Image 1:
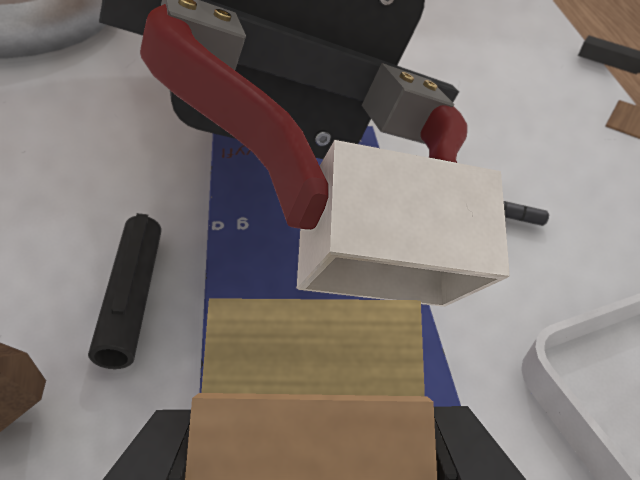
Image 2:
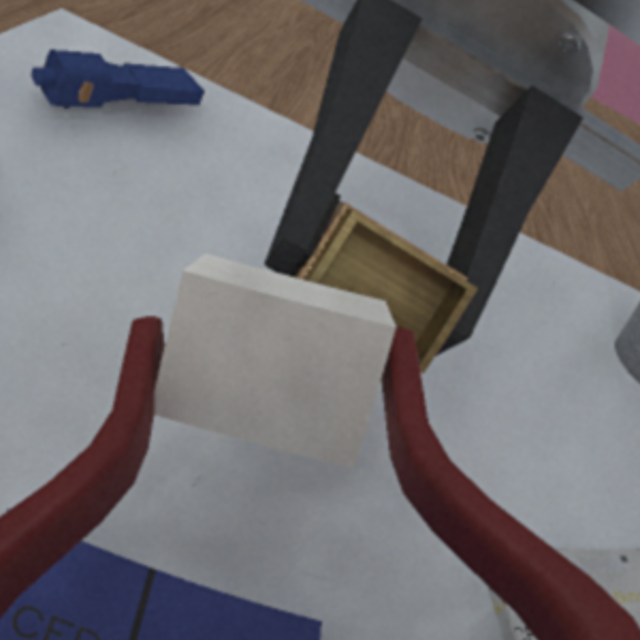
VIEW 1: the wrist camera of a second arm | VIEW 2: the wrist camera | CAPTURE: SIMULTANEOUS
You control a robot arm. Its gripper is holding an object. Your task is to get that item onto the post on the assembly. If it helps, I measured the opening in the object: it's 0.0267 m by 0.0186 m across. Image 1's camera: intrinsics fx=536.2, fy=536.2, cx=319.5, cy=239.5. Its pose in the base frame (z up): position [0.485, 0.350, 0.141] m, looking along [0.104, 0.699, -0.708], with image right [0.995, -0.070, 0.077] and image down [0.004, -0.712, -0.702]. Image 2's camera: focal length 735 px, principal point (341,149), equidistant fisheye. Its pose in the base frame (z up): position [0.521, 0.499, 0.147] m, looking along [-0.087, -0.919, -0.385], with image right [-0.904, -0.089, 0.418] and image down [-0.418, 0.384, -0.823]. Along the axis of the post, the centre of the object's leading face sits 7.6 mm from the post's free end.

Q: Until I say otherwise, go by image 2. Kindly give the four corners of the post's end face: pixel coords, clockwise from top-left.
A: (352,210), (477,288), (424,373), (297,298)
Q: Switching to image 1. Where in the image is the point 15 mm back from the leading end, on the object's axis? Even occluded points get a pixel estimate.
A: (395,202)
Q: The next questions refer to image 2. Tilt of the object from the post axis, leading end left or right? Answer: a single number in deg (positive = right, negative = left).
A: 3
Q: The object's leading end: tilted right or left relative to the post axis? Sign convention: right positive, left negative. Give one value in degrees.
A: 3
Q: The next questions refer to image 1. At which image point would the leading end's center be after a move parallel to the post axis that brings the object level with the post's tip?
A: (397,329)
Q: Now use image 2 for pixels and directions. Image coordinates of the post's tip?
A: (389,294)
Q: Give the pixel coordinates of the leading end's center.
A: (278,340)
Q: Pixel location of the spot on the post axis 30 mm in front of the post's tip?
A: (420,327)
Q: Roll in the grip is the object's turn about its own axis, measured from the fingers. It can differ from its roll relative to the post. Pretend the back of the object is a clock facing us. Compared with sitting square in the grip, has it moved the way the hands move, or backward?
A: It has moved the way the hands move, 12°.
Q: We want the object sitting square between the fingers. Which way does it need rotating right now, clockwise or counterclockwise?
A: It needs rotating counterclockwise, by 12°.
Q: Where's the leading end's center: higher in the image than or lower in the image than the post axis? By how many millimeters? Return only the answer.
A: Lower, 6.2 mm
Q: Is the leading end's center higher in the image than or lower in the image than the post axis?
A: Lower
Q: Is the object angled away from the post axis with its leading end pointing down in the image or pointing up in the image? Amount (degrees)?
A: Up, 2 degrees
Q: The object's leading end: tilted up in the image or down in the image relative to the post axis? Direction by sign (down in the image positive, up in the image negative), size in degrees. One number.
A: -2
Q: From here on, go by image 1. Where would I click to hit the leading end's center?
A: (395,284)
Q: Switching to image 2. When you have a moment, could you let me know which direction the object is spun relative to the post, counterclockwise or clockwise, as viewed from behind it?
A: Counterclockwise
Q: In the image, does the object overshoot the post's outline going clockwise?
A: No.
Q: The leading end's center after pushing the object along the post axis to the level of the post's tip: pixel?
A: (279,331)
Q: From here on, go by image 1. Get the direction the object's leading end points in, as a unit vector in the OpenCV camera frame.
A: [-0.05, 0.93, -0.36]
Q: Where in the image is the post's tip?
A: (316,312)
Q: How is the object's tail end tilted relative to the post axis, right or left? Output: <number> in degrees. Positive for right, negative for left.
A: 1
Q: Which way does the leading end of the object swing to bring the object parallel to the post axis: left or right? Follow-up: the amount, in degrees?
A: Right, 1 degree
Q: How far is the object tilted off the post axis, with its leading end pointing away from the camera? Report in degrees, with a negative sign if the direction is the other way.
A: -3
